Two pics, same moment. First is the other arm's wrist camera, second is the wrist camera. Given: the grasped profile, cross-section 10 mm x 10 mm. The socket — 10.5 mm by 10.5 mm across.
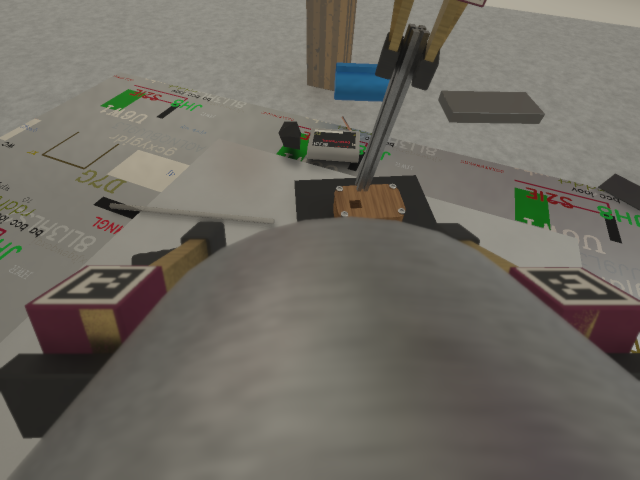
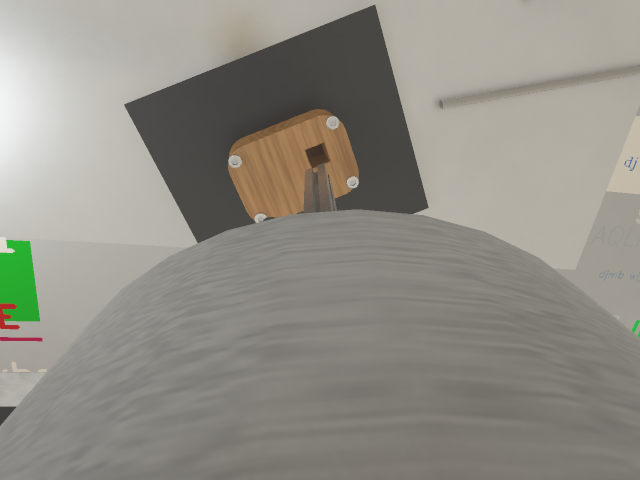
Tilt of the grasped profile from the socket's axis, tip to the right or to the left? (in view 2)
right

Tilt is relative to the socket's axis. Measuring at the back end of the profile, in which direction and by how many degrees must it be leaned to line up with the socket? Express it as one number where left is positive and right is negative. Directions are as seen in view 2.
-8°

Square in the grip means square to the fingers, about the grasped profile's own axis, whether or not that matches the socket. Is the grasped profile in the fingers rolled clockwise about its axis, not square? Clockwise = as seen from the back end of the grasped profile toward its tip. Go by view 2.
no

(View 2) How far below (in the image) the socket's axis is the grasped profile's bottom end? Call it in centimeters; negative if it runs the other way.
0.6

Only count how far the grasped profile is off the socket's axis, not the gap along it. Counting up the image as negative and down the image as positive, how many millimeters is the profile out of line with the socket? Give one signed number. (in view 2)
+6 mm
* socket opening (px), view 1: (355, 203)
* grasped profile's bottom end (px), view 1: (361, 187)
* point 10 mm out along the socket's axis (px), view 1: (356, 196)
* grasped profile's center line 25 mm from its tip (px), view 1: (368, 166)
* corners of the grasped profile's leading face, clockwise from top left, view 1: (355, 183), (365, 183), (367, 191), (357, 191)
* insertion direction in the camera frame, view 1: [-0.03, 0.62, 0.78]
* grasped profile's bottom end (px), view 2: (318, 175)
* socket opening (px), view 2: (318, 155)
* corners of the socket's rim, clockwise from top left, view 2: (305, 150), (324, 142), (330, 161), (312, 168)
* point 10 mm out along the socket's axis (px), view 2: (321, 160)
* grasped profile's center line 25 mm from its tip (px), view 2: (319, 188)
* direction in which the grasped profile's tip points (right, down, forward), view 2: [-0.01, -0.36, 0.93]
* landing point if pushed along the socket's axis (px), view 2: (313, 167)
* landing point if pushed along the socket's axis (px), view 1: (359, 199)

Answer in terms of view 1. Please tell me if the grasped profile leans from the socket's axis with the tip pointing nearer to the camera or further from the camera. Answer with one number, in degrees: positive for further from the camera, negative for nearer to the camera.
3

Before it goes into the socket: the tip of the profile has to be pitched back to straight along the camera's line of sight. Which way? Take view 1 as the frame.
Toward the lens
